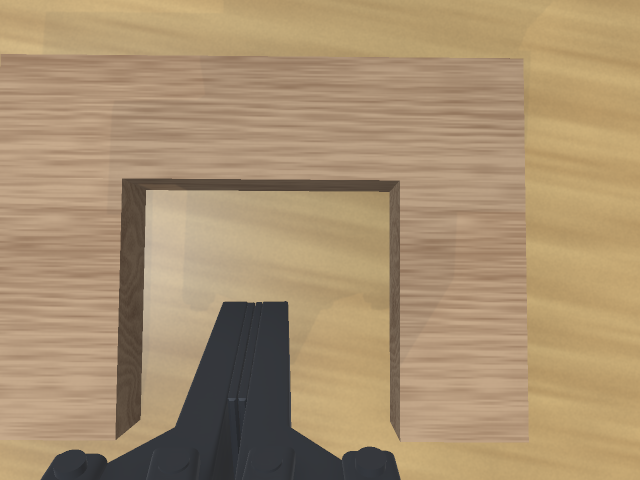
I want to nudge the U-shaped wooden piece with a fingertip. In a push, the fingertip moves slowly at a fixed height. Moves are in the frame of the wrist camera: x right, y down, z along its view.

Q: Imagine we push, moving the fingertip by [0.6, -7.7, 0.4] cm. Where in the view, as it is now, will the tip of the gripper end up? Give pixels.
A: [282, 26]

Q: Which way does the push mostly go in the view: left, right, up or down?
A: up

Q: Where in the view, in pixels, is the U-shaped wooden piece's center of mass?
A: [264, 214]

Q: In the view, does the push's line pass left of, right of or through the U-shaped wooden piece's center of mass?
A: Through it

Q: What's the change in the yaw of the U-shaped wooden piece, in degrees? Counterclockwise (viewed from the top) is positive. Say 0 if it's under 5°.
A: 0
